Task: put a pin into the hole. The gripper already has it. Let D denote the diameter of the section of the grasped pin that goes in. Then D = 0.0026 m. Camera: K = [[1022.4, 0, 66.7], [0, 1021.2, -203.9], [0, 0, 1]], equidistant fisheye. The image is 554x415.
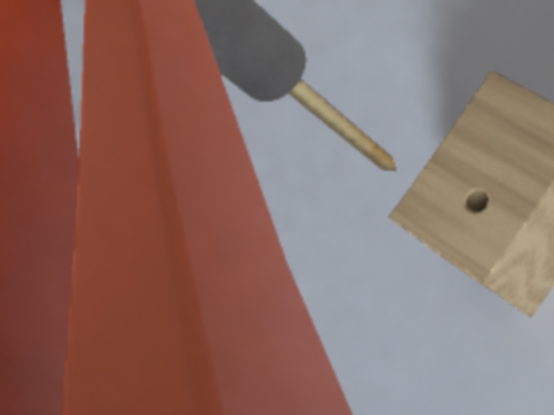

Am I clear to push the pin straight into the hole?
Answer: No. Move the pin 6 mm right and 1 mm up in the image. Then slide it straight in.
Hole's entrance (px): [476, 200]
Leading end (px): [395, 170]
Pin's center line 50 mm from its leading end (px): [235, 36]
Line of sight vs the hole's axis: 24.2 degrees
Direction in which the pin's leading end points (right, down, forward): [0.61, 0.58, 0.54]
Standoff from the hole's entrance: 26 mm
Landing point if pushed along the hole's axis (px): [447, 215]
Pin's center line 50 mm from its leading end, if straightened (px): [242, 37]
